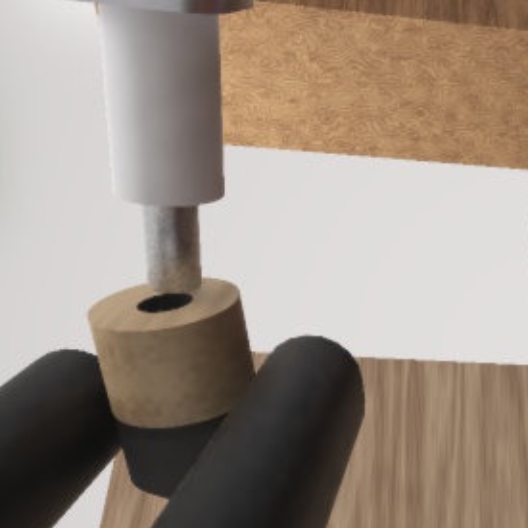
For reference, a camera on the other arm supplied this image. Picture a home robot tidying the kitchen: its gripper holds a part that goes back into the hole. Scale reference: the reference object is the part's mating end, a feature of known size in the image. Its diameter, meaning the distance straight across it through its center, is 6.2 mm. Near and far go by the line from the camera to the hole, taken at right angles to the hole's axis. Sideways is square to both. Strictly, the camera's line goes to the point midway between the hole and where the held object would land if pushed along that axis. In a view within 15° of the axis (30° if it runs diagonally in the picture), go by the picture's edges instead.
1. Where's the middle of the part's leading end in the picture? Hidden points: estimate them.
(174, 285)

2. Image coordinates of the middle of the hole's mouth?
(165, 302)

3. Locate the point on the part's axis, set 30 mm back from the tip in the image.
(160, 27)

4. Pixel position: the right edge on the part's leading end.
(201, 284)

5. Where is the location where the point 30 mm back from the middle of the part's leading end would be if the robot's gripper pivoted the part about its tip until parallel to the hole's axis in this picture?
(117, 26)

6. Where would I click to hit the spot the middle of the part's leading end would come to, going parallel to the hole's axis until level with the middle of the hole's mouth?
(177, 297)

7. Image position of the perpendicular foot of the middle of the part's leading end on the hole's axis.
(162, 290)

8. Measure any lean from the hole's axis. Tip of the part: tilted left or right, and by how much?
Left by 8°

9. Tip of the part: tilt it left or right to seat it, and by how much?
Right by 8°

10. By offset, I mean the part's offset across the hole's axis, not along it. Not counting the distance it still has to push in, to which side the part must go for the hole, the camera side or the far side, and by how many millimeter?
To the camera side, 1 mm.

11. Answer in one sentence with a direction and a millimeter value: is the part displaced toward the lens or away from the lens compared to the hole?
It is displaced 1 mm away from the lens.

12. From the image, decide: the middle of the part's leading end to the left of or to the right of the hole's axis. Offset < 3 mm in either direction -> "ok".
ok

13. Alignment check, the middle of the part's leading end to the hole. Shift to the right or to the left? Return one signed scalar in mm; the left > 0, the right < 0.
+2
